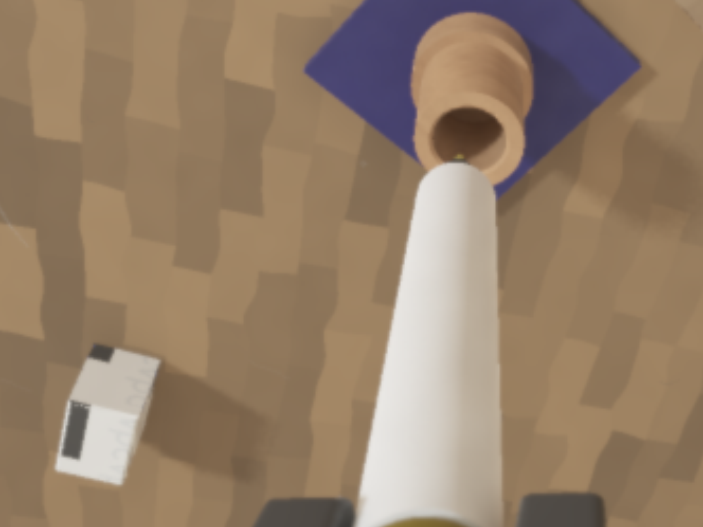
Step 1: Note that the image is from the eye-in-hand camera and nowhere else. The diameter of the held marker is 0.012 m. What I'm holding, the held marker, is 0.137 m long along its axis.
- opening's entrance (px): [469, 141]
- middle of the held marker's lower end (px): [459, 158]
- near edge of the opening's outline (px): [471, 108]
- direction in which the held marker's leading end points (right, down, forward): [-0.09, -0.41, 0.91]
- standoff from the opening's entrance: 13.8 mm
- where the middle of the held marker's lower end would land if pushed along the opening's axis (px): [462, 121]
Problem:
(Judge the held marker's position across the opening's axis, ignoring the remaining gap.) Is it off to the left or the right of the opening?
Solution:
left
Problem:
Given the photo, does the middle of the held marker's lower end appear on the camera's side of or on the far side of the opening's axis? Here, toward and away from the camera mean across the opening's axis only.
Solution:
camera's side
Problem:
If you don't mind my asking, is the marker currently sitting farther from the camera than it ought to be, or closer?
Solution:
closer
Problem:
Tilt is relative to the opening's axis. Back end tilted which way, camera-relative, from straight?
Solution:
Toward the camera.
